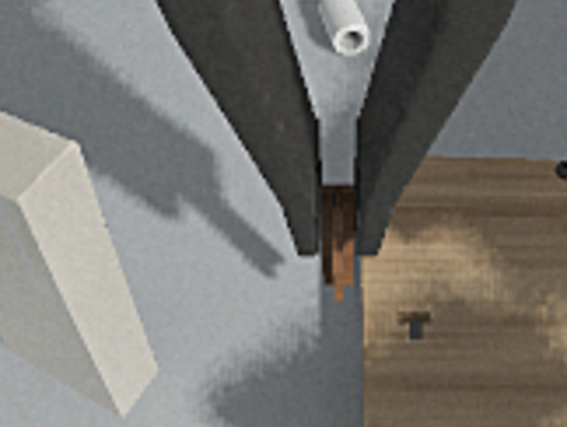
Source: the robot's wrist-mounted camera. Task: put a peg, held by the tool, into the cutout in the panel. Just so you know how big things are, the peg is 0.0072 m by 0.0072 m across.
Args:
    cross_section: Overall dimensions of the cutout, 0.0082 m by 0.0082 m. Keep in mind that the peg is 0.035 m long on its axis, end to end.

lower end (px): (338, 290)
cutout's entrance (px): (415, 325)
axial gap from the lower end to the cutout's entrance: 7 mm
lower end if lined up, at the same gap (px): (417, 309)
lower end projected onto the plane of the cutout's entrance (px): (338, 305)

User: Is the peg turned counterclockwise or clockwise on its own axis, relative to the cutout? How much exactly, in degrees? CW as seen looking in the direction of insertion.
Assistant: Unclear from this view: somewhere between 6° clockwise and 27° counterclockwise. I'd look again from closer, or from another side.

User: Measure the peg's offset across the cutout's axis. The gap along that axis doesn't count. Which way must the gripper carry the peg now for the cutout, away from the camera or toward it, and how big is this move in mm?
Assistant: Toward the camera, 4 mm.

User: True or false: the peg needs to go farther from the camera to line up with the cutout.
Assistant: False

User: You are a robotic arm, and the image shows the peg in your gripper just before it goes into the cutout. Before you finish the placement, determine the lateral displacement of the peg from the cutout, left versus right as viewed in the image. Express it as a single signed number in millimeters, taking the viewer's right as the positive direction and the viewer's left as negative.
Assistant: -19 mm

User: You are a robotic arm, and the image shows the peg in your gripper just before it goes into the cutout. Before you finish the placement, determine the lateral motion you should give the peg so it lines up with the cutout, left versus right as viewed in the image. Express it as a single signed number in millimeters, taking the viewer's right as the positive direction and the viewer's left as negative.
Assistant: +19 mm
